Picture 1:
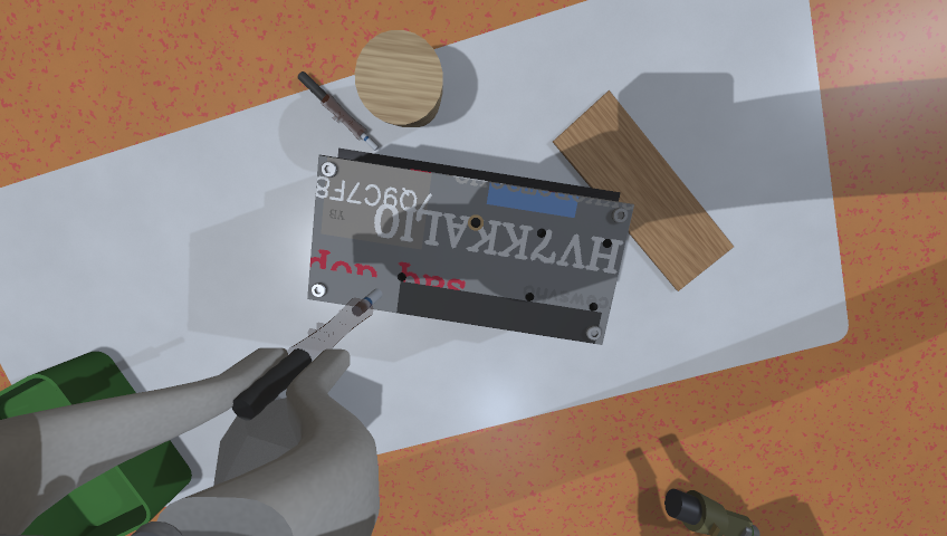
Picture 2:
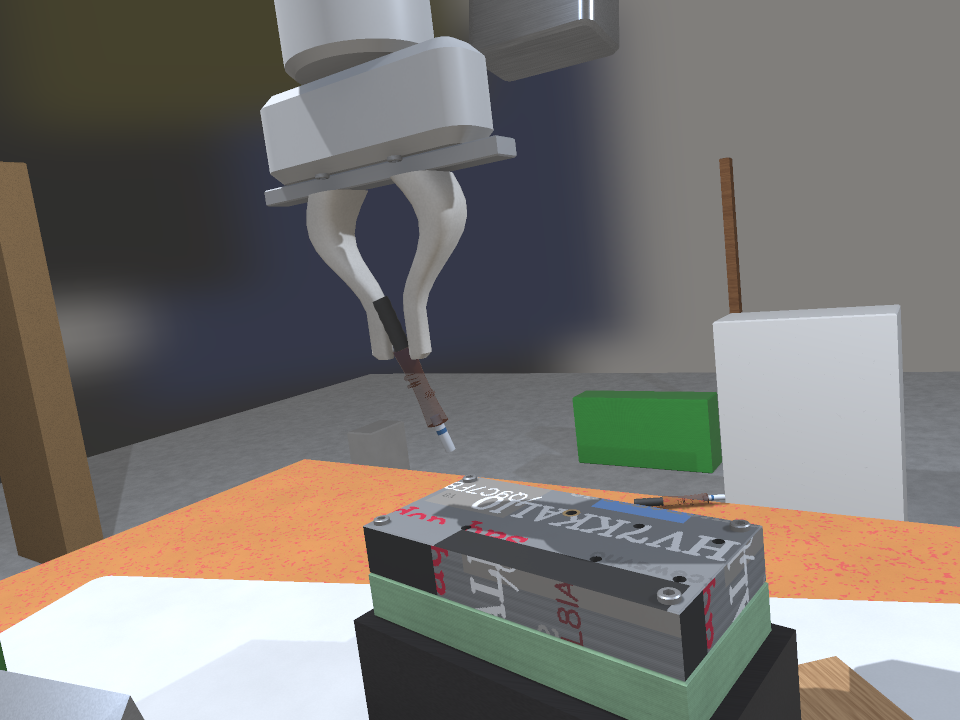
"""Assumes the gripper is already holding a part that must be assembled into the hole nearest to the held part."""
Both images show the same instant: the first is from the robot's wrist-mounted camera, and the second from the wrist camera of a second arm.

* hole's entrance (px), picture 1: (401, 277)
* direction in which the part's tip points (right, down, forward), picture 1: [0.25, -0.35, 0.90]
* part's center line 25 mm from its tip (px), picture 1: (339, 326)
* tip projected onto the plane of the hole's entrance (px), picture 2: (460, 526)
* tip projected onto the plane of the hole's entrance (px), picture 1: (396, 276)
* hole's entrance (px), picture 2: (466, 527)
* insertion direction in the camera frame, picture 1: [0.02, -0.18, 0.98]
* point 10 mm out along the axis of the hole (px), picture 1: (396, 281)

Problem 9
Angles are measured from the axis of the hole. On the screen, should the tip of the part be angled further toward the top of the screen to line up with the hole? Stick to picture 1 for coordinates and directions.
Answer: No

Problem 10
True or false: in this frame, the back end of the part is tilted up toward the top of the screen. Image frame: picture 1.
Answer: False
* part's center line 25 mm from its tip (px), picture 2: (423, 391)
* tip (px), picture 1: (377, 293)

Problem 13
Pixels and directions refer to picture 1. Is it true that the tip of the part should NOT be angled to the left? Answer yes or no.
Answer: no

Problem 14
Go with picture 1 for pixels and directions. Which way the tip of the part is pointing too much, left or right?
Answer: It points too much to the right.
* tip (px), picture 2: (450, 450)

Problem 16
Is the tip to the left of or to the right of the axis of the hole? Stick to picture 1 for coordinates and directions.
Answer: left

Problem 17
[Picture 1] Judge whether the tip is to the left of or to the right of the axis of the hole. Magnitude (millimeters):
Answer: 2.6 mm left
